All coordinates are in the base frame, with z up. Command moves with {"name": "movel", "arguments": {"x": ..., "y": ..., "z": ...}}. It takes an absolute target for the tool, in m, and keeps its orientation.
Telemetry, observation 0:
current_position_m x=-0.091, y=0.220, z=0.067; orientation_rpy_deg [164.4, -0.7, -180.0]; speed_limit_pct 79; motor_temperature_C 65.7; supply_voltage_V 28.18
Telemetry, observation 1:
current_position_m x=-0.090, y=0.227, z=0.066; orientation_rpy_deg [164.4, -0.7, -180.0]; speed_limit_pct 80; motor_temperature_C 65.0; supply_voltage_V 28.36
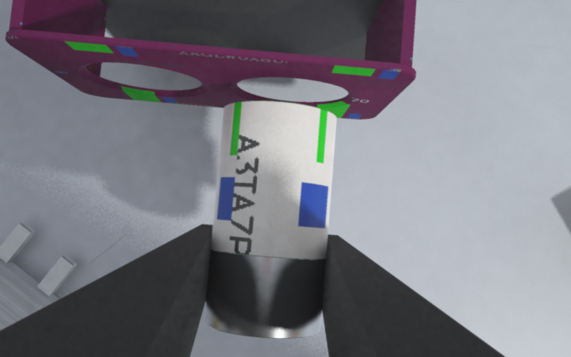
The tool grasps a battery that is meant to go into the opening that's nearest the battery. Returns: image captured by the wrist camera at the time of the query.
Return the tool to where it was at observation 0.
{"name": "movel", "arguments": {"x": -0.091, "y": 0.220, "z": 0.067}}
